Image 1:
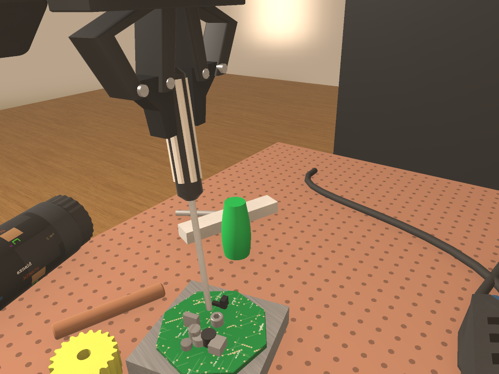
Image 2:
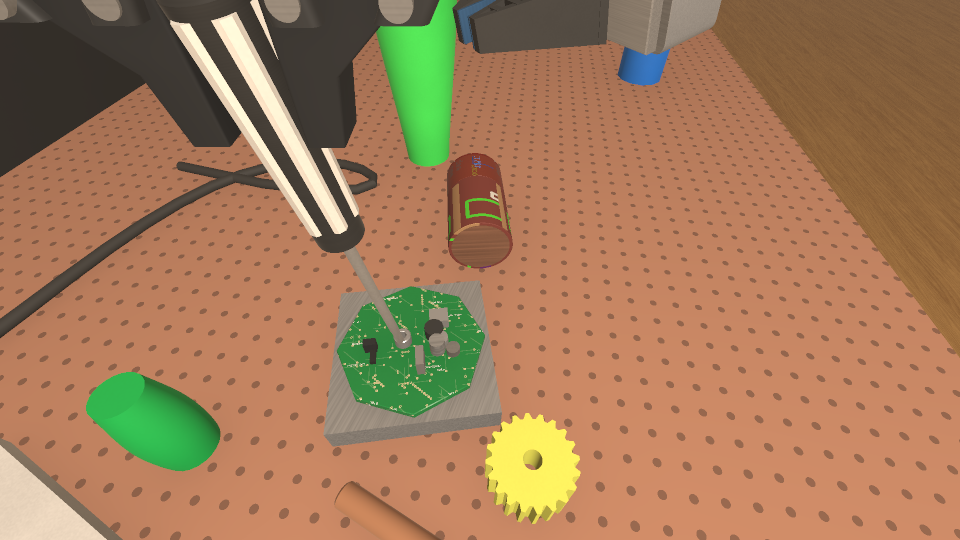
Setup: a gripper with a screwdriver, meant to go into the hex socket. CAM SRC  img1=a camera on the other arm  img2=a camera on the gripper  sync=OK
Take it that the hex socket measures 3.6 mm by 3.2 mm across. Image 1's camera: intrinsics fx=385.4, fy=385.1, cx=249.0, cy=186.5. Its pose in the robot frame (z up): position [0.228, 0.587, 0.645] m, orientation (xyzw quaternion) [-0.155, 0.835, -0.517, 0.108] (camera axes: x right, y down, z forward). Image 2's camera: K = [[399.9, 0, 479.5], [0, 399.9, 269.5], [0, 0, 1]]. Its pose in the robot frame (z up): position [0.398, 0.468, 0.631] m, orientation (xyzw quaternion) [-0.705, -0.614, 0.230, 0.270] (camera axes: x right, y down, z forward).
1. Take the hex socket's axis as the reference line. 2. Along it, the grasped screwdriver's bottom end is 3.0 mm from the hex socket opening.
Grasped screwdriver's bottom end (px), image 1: (209, 309)
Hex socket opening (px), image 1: (216, 316)
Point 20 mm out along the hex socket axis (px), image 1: (214, 287)
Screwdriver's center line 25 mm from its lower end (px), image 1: (202, 269)
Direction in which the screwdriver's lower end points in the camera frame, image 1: [0.10, 0.94, 0.32]
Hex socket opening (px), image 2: (402, 334)
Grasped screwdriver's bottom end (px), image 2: (400, 340)
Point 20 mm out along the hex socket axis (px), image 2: (394, 305)
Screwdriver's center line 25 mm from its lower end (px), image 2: (383, 310)
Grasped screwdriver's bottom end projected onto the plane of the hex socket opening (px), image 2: (401, 344)
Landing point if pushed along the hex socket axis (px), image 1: (209, 313)
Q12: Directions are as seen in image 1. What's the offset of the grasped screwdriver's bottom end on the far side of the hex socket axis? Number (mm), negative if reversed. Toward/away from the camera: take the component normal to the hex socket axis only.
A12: +2.4
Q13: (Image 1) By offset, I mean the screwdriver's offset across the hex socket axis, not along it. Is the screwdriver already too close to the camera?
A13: No
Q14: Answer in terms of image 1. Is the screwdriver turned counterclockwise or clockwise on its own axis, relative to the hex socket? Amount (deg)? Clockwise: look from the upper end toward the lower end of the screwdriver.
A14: Hard to tell from this view: probably between 20° clockwise and 14° counterclockwise. I'd look again from closer, or from another side.
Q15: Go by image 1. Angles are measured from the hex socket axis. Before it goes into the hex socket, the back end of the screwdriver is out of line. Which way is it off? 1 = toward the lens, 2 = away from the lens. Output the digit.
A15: 2
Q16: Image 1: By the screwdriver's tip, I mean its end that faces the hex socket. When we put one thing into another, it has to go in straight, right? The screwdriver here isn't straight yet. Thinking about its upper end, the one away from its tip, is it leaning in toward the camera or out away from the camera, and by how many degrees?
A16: Out away from the camera, 8 degrees.
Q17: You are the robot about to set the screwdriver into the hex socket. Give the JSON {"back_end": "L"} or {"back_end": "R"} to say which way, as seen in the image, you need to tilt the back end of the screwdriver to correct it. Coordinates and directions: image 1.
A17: {"back_end": "R"}
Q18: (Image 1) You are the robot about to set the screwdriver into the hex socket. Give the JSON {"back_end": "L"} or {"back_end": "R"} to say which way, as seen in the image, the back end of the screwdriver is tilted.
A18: {"back_end": "L"}
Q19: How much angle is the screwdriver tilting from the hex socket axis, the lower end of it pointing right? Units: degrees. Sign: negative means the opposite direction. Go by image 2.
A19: +6
